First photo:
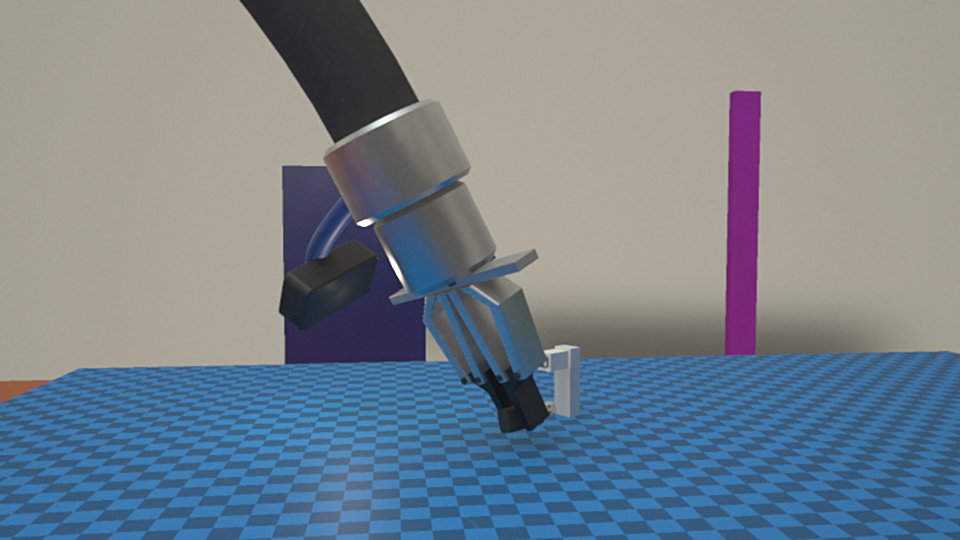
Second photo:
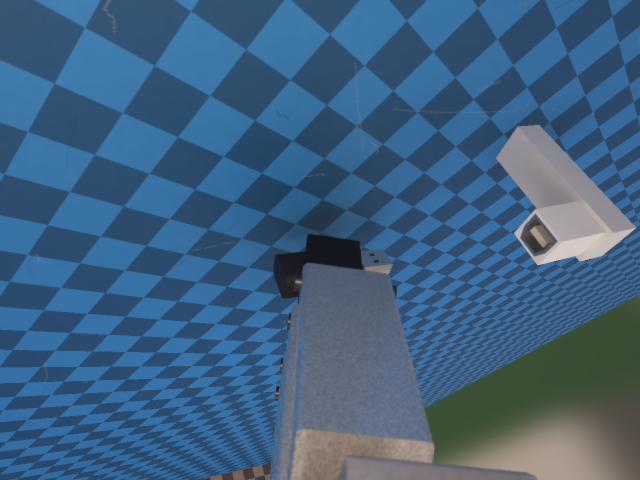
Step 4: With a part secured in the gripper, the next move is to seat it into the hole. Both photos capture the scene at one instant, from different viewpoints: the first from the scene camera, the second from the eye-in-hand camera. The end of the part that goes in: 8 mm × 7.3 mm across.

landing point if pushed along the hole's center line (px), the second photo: (450, 250)
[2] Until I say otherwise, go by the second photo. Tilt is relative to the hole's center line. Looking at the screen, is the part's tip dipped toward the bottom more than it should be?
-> Yes
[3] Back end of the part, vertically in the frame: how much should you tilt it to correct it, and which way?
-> 4°, down
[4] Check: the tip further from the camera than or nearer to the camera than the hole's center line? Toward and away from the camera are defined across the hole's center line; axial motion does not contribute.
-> further
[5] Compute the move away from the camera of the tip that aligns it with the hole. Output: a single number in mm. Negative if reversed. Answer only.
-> -40.5
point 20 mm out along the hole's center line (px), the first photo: (523, 365)
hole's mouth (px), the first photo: (544, 361)
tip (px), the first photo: (552, 407)
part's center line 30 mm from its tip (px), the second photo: (307, 273)
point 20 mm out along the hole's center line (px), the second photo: (483, 248)
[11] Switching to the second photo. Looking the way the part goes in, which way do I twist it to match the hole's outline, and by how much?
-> Clockwise, 13°
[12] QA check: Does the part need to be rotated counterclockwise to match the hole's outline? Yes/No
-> No
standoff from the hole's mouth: 28.9 mm
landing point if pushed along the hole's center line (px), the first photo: (583, 400)
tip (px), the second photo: (385, 263)
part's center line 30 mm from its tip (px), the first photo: (516, 418)
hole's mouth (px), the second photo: (536, 237)
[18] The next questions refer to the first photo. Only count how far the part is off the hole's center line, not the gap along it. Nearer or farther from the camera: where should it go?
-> farther
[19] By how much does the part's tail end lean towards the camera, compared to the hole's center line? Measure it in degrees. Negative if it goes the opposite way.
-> -3
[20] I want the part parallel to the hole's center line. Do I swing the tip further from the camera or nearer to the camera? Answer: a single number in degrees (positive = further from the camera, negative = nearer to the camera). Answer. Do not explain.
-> 3
